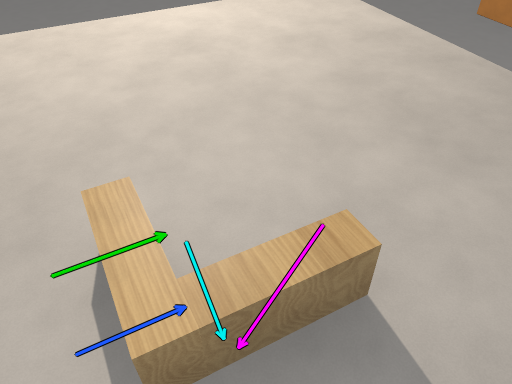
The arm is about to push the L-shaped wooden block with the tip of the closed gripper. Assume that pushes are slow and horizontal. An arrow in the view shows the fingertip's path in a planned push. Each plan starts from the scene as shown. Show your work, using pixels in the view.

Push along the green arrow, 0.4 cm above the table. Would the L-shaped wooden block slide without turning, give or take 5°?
Center of mass: (203, 280)
Path: (52, 275) to (164, 234)
Looking along the push, its line passes 4.4 cm left of the center of mass.
Pushing on the left turns it clockwise.
Answer: No.

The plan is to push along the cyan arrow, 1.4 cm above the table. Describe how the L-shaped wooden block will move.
Center of mass: (203, 280)
Path: (186, 242) to (223, 338)
Looking along the push, its line passes 0.1 cm right of the center of mass.
That leaves almost no lever to turn it.
Answer: It slides along with almost no turn.
